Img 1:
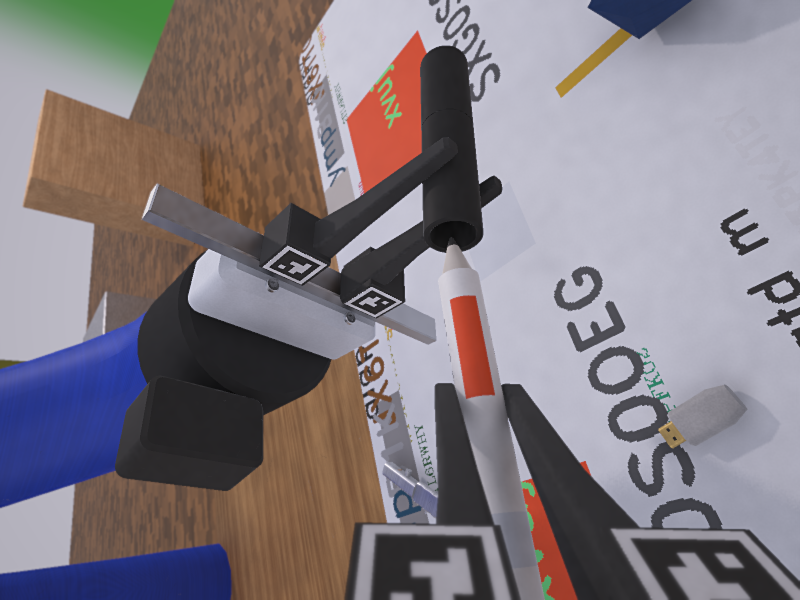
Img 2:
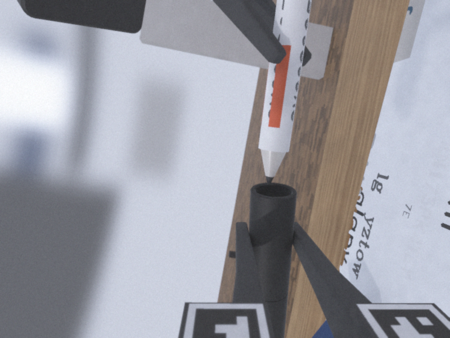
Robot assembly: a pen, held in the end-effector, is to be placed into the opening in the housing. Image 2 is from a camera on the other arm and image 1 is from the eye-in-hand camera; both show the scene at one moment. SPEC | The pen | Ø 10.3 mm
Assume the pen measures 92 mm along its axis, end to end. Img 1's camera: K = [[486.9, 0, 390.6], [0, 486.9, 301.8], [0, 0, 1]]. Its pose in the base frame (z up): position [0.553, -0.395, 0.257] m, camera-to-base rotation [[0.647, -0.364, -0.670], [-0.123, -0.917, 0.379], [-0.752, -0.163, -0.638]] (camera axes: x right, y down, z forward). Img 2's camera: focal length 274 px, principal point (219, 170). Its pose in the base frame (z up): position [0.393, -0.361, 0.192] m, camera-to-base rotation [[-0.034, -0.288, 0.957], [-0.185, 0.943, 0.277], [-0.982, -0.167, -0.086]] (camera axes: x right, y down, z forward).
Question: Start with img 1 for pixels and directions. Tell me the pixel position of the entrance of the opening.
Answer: (453, 236)
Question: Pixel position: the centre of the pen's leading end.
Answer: (451, 238)
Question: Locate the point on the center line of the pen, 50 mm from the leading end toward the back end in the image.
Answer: (484, 426)
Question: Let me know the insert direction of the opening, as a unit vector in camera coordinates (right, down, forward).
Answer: [0.02, -0.87, 0.49]
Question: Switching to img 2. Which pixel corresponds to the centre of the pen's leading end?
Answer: (268, 184)
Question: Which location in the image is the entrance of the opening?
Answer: (273, 189)
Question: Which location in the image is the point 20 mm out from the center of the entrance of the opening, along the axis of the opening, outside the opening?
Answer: (276, 133)
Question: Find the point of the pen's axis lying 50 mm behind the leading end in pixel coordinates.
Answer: (289, 30)
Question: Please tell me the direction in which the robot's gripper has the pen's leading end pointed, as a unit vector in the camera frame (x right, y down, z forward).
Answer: [-0.09, 0.97, 0.23]
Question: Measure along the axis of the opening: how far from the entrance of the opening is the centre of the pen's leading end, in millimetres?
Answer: 1.7 mm
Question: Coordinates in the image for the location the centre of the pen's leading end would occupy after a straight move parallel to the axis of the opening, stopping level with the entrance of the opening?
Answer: (268, 189)
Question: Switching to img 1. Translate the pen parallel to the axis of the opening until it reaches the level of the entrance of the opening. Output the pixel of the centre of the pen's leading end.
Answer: (450, 233)
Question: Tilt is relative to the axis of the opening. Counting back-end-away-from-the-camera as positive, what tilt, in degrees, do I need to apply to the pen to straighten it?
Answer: -2 degrees
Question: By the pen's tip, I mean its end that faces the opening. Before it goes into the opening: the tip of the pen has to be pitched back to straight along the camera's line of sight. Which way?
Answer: Away from the lens
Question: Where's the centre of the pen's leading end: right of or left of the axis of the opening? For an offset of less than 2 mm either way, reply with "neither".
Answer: neither
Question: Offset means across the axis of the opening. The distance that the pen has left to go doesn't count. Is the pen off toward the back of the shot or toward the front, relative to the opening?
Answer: Toward the front
